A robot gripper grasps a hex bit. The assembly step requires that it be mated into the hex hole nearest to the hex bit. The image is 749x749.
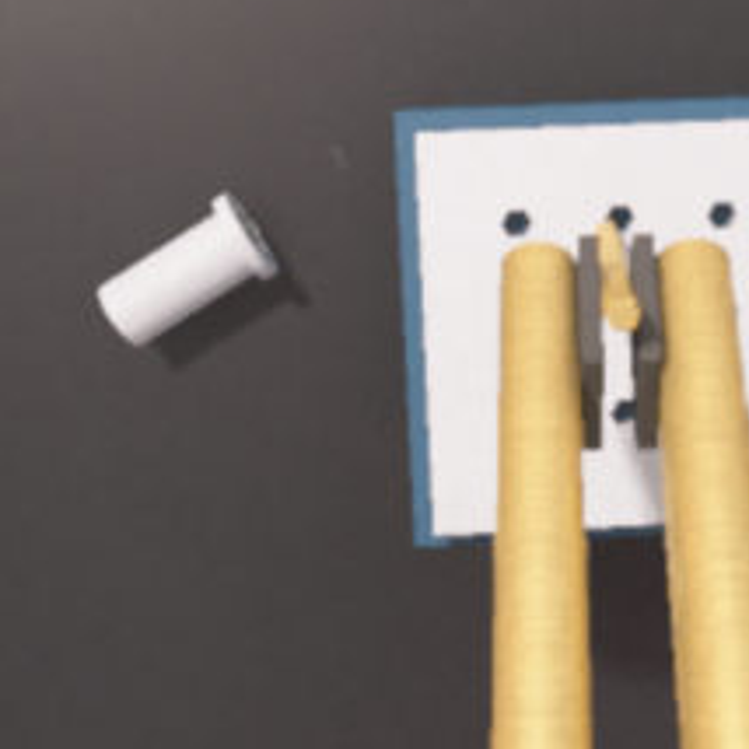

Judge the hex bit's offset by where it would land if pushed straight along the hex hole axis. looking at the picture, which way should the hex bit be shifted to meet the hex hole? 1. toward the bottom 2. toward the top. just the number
2

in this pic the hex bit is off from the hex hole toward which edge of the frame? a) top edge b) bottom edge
b

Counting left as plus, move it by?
-1.8 mm

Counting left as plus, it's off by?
1.8 mm

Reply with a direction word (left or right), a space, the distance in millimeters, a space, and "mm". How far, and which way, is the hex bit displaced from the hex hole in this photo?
left 1.8 mm

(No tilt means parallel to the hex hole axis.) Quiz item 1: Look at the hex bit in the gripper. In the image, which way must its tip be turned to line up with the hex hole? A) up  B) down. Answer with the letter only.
B

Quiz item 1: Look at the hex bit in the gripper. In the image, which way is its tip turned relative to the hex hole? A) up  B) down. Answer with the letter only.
A

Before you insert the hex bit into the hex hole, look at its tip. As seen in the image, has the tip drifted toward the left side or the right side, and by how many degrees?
The right side, 4 degrees
